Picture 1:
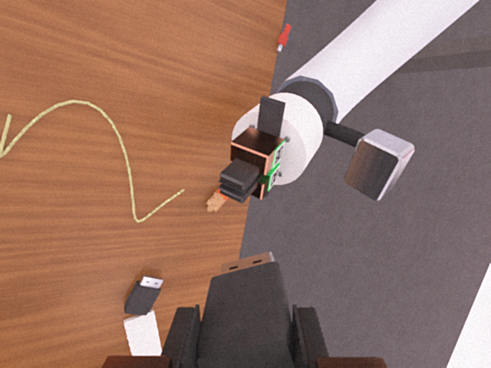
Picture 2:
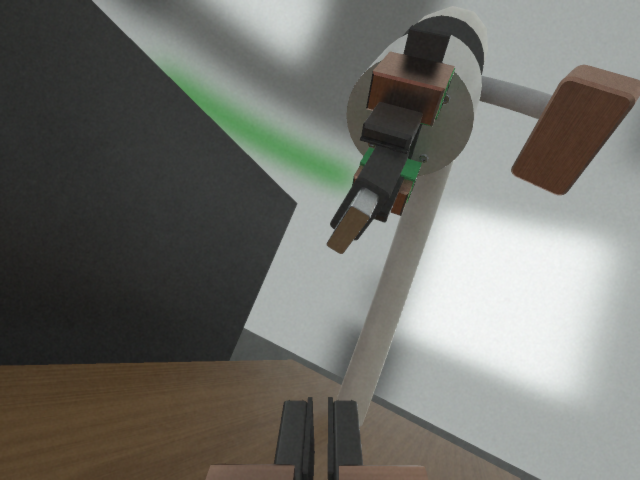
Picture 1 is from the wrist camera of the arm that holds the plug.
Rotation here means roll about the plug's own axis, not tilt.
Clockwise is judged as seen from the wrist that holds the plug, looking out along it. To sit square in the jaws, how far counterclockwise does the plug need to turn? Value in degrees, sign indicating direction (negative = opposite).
-17
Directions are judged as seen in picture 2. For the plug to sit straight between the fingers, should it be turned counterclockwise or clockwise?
counterclockwise
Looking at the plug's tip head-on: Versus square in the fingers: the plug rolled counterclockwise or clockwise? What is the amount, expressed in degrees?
clockwise, 17°
